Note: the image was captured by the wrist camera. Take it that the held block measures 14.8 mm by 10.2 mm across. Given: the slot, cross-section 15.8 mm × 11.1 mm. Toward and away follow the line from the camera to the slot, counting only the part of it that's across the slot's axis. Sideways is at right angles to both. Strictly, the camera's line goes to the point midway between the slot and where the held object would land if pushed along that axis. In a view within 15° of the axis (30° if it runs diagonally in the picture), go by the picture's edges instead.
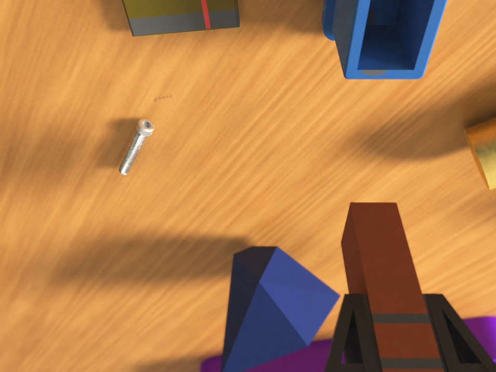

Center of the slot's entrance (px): (394, 32)
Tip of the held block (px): (366, 222)
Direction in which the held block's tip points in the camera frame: [0.01, -0.73, 0.69]
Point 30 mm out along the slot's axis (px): (441, 141)
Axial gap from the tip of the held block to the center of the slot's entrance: 10.5 mm
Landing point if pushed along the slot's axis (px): (359, 189)

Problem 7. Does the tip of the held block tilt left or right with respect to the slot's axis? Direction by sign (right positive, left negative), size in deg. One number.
0

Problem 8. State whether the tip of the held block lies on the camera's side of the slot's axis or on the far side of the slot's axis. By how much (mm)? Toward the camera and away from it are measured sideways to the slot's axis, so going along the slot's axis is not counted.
39.0 mm to the far side

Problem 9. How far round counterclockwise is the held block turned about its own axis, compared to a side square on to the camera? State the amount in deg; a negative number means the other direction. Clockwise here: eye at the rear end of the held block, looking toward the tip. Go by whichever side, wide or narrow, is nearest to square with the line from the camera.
-18

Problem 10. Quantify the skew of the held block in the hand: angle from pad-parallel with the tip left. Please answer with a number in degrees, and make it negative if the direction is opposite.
0

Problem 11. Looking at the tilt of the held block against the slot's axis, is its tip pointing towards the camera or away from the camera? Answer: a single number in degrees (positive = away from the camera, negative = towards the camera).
0

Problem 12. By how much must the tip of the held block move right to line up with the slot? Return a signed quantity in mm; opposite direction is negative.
+15.6

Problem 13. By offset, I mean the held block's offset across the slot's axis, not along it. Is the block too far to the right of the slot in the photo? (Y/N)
N
